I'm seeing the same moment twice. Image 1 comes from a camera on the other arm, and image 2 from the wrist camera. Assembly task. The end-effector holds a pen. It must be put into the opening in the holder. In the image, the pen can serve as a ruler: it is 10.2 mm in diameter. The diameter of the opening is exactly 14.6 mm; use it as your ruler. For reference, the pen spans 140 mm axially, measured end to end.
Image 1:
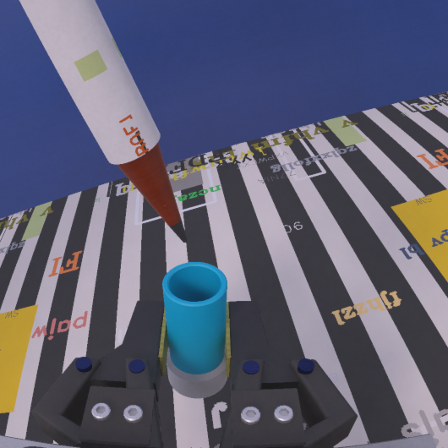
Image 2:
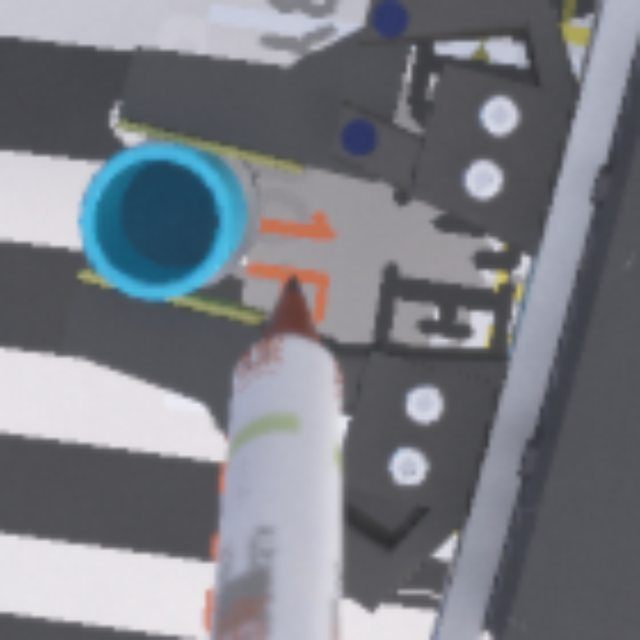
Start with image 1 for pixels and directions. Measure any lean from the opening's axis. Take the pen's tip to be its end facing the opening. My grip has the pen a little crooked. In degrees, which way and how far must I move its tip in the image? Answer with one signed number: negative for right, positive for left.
20.6°
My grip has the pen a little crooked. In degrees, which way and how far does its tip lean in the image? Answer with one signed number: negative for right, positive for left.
-20.6°
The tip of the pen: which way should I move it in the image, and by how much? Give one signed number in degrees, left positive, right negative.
20.6°
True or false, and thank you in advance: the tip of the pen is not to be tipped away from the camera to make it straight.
True
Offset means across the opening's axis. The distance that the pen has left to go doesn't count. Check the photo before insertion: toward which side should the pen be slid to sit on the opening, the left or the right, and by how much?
The right, 1.9 mm
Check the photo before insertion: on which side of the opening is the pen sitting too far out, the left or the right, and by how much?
The left, 1.9 mm
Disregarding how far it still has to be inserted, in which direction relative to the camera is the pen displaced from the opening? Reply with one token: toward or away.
toward
